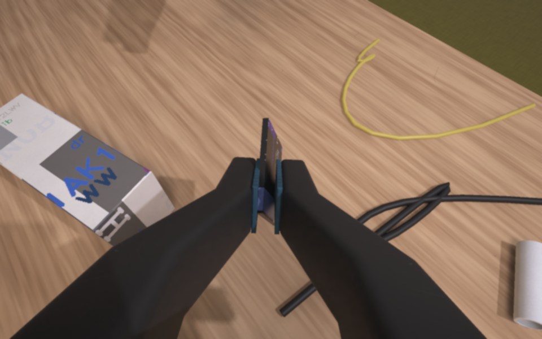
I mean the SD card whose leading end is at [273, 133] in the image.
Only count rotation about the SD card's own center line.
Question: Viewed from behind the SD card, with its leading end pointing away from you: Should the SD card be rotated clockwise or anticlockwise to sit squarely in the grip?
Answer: clockwise
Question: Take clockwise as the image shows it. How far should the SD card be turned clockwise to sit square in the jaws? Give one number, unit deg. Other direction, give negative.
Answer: 14
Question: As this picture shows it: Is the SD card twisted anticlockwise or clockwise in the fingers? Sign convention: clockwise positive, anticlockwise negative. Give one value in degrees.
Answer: -14
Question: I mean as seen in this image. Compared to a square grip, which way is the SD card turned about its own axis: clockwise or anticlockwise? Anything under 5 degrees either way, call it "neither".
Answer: anticlockwise
